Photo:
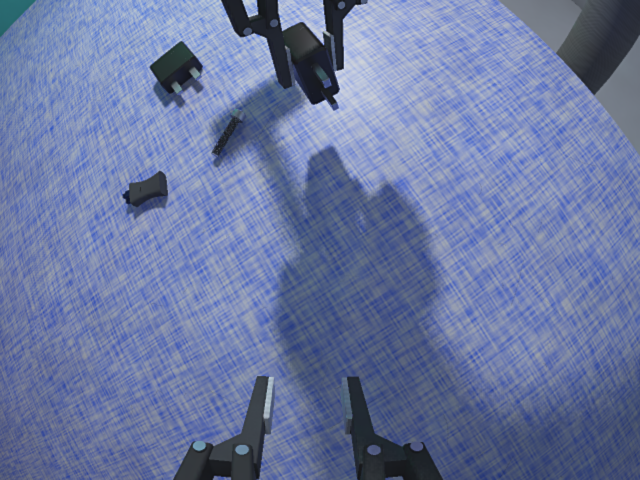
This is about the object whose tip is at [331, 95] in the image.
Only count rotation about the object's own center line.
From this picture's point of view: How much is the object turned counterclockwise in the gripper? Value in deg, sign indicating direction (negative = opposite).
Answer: +15

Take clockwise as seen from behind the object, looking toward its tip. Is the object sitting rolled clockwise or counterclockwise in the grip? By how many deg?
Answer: clockwise, 15°

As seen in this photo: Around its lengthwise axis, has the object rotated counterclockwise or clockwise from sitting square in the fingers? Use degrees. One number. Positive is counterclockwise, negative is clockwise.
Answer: +15

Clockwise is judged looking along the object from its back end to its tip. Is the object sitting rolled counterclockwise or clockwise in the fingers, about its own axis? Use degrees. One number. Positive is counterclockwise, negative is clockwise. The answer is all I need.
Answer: -15
